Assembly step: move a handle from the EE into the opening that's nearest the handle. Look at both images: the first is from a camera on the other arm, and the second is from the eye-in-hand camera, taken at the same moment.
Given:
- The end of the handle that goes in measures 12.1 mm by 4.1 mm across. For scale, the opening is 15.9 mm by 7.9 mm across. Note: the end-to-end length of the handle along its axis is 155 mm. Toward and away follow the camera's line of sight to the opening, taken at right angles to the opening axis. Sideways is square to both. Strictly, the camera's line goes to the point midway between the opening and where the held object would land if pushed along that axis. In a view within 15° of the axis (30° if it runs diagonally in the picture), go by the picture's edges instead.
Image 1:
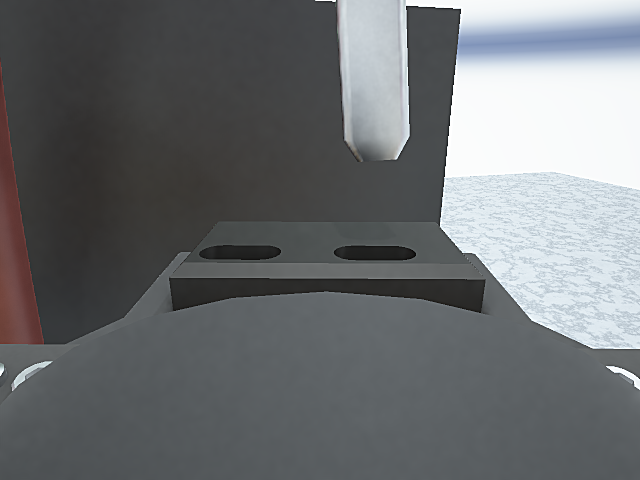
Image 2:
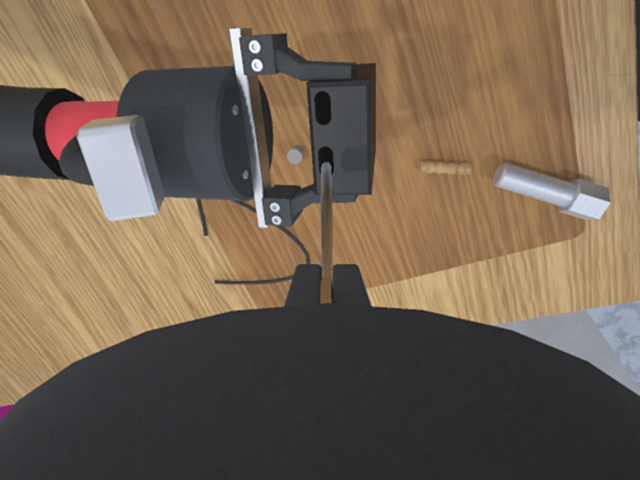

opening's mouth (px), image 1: (374, 252)
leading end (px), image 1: (377, 160)
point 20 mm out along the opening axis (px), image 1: (379, 147)
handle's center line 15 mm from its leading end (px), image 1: (373, 75)
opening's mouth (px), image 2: (325, 161)
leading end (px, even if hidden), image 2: (326, 173)
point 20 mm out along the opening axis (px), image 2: (320, 174)
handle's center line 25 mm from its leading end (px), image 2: (326, 188)
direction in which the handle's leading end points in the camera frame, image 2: [0.01, -0.41, 0.91]
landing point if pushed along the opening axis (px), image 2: (331, 161)
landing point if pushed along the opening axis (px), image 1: (373, 248)
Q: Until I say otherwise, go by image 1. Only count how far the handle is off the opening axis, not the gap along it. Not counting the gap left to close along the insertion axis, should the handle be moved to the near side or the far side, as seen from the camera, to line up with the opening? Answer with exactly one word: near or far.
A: near
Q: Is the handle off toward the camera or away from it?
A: away
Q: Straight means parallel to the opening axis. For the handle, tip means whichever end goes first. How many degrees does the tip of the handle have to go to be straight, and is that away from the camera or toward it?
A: 7°, away from the camera
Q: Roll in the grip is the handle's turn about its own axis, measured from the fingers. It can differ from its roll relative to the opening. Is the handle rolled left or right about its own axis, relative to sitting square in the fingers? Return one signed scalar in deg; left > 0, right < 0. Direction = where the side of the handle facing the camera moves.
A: -2
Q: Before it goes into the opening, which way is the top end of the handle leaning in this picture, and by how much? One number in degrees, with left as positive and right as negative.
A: 5°
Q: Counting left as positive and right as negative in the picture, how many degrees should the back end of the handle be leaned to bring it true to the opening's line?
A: -5°
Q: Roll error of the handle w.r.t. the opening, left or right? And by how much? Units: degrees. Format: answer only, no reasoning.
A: 1° left
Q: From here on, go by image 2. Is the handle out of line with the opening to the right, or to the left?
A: right
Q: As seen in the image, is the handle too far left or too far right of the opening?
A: Too far right
